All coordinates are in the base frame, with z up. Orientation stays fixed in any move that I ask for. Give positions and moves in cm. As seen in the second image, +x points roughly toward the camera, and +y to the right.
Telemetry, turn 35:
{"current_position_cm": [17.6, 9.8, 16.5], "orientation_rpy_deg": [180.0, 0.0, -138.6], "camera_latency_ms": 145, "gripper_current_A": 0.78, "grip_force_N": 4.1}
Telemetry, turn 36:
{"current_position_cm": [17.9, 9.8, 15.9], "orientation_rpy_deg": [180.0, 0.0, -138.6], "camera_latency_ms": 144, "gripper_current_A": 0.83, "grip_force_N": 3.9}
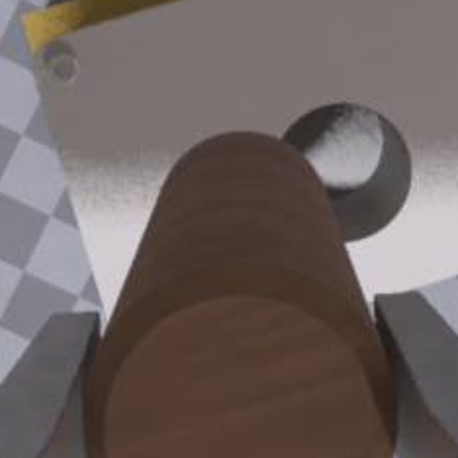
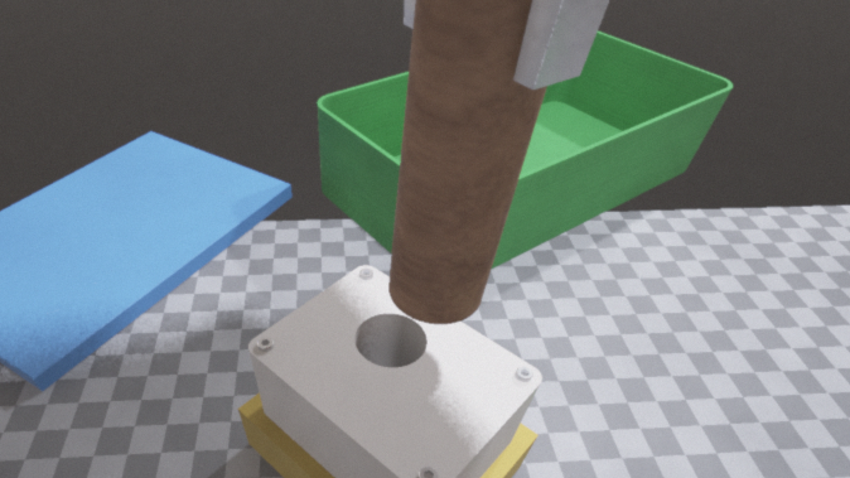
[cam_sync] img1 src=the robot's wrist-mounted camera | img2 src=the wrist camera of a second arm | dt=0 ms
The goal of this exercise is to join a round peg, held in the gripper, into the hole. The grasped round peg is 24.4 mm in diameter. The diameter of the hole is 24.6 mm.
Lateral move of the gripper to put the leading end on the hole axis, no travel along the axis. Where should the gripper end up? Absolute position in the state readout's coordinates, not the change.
[16.5, 8.7, 15.9]
